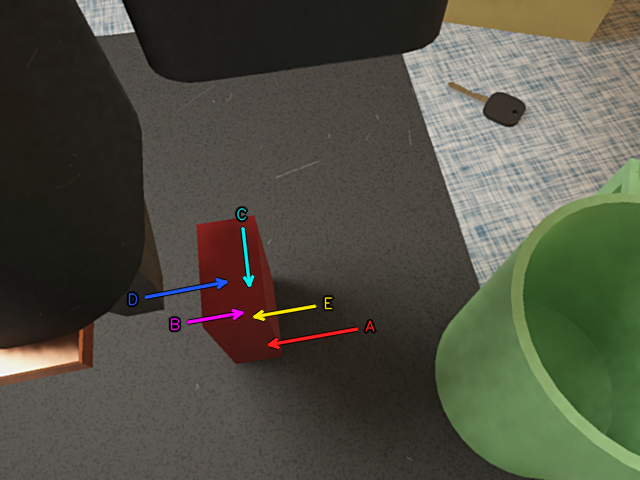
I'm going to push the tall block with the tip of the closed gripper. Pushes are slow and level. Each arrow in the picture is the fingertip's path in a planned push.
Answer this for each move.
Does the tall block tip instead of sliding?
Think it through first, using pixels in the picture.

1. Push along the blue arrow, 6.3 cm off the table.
Center of mass: (244, 297)
Path: (146, 297) to (225, 282)
The push is 6.3 cm up, and the edge of the base is 1.2 cm past the center of mass.
Tipping takes table friction over about 0.2, and most tables have more.
Answer: Yes
